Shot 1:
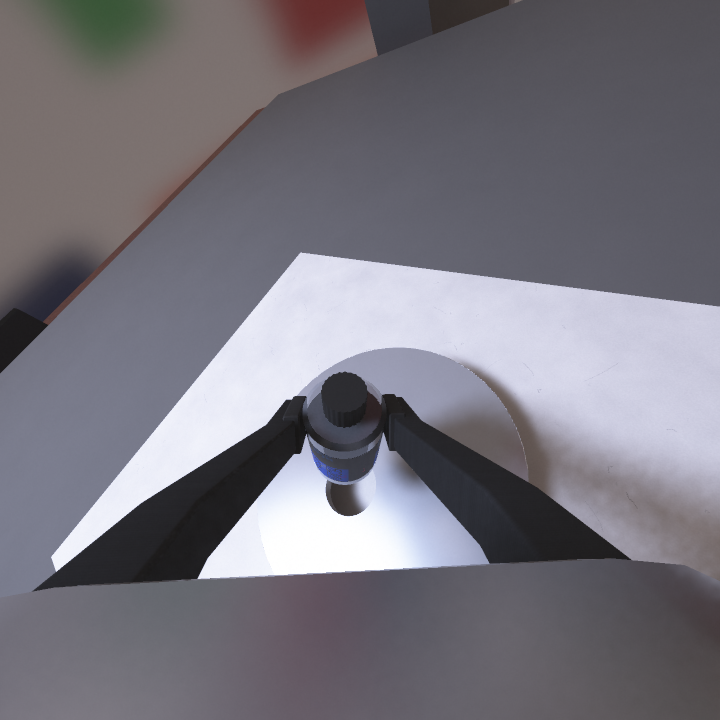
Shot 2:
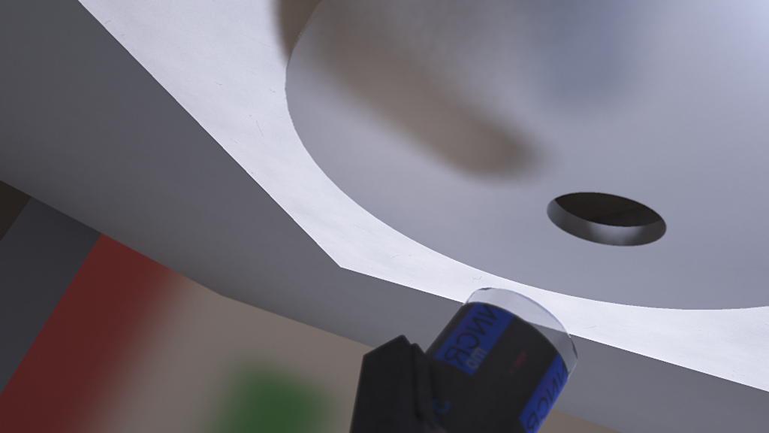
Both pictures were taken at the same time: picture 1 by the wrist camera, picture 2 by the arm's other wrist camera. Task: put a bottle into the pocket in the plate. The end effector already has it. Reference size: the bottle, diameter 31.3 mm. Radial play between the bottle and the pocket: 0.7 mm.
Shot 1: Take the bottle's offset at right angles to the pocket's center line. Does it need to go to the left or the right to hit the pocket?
left

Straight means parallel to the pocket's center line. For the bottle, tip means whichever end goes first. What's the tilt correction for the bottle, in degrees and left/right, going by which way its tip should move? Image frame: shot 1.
23.1° right

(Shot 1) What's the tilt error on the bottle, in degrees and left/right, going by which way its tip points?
23.1° left

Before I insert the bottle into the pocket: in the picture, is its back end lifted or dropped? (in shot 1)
Lifted

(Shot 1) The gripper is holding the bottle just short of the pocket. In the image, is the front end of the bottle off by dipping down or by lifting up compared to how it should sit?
down

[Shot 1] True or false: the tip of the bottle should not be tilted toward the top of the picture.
False

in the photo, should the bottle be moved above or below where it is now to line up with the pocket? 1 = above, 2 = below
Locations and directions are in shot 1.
2
